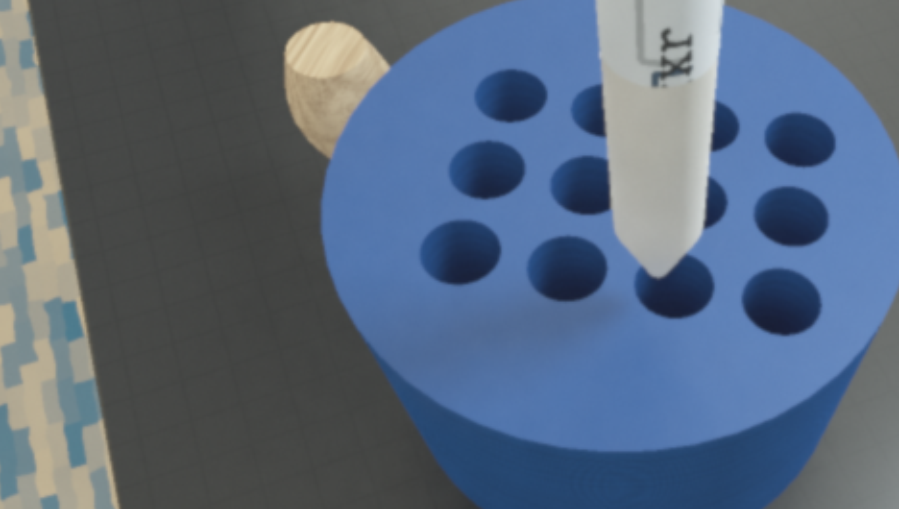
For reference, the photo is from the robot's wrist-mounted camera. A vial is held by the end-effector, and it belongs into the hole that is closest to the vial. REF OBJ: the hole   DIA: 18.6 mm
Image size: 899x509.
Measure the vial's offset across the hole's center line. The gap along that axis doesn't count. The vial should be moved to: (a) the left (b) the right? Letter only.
b
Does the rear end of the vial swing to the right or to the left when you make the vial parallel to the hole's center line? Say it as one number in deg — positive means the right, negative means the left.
1
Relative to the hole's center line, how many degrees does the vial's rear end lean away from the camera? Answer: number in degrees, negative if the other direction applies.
-1
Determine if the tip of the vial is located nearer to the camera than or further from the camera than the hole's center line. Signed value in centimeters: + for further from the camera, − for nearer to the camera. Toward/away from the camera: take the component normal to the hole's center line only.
-0.33
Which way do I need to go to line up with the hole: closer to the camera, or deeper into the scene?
Deeper into the scene.
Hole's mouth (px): (674, 284)
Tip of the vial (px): (658, 268)
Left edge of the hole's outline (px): (634, 282)
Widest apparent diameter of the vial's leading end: 20 px
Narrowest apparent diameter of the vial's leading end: 17 px
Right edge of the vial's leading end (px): (668, 269)
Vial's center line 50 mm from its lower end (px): (659, 82)
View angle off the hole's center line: 35°
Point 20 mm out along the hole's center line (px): (678, 227)
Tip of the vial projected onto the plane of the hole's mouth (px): (656, 295)
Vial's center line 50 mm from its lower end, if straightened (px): (666, 77)
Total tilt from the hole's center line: 2°
